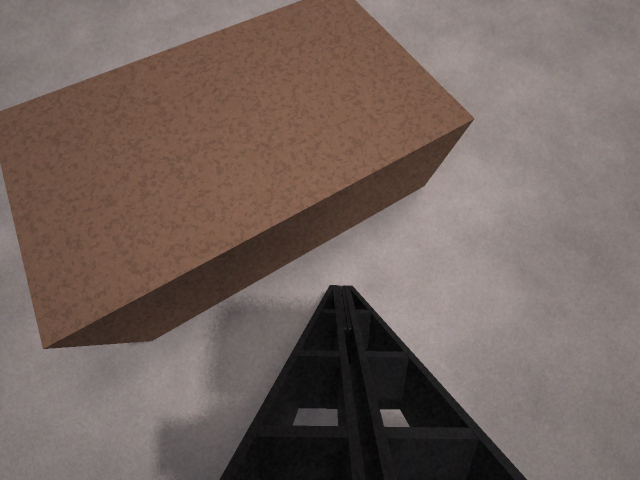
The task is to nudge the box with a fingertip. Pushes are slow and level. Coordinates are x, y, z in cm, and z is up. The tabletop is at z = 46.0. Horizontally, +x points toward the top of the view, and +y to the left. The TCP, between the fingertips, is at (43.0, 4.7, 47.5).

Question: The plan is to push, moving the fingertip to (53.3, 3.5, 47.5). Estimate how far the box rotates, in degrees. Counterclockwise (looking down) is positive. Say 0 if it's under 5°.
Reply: 29

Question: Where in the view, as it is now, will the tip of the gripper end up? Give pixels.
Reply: (355, 122)

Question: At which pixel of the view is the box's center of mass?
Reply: (249, 157)

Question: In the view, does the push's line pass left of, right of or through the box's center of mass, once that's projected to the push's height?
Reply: Right of it
